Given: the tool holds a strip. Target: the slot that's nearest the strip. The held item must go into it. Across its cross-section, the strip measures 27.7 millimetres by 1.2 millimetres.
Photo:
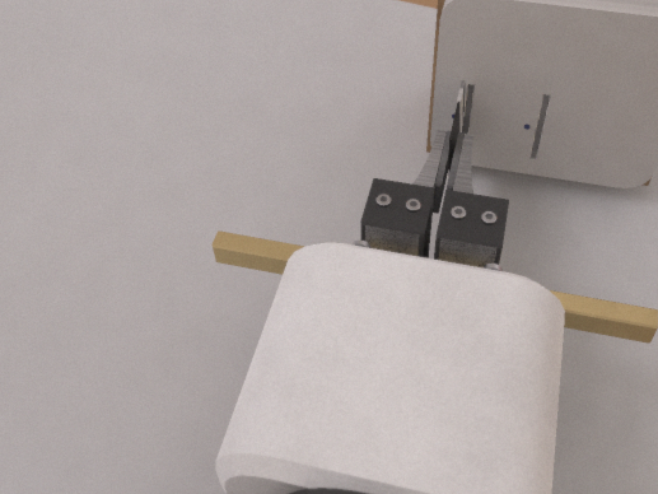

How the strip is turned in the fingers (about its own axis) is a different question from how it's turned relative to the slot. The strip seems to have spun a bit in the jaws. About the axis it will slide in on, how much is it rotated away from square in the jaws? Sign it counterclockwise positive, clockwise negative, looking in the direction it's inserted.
4°

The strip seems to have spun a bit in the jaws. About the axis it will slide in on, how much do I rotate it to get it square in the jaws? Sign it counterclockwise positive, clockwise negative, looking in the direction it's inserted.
-4°

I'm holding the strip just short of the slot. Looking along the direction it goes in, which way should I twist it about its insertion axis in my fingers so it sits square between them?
Clockwise

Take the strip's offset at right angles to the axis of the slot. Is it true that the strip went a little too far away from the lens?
No

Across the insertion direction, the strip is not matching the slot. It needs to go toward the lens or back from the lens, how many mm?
Back from the lens, 1.9 mm.

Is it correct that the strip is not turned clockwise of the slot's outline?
Yes

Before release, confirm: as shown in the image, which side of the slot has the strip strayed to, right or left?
Left

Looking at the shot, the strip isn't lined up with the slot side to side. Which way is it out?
Left

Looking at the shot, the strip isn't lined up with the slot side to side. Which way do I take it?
Right
